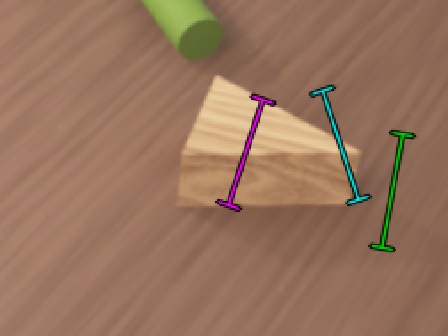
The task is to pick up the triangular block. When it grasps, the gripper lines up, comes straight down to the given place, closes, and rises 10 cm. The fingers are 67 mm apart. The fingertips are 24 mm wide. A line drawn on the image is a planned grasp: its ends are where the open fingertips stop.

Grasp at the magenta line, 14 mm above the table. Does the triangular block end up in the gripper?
Yes.
